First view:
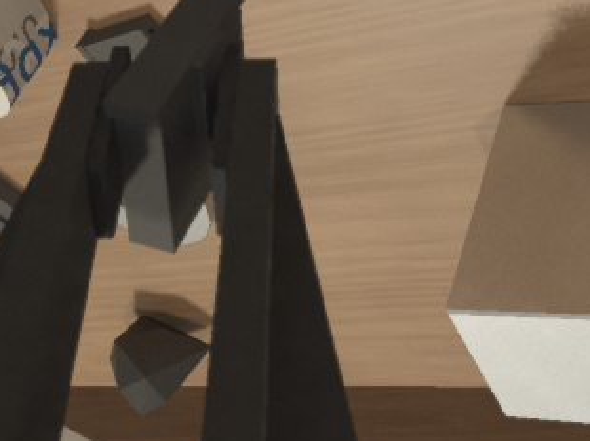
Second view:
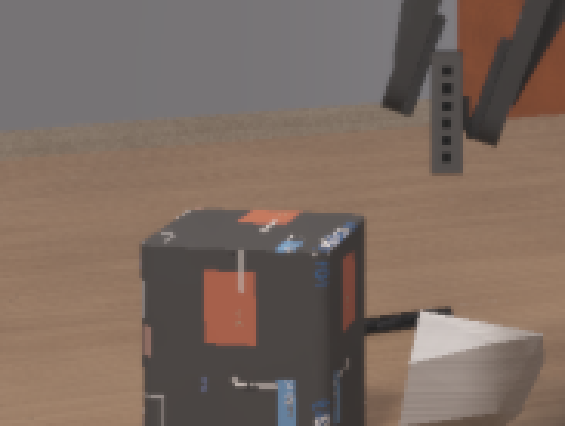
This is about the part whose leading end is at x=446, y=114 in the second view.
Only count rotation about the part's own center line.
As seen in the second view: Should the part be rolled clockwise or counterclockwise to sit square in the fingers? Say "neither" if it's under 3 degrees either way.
clockwise
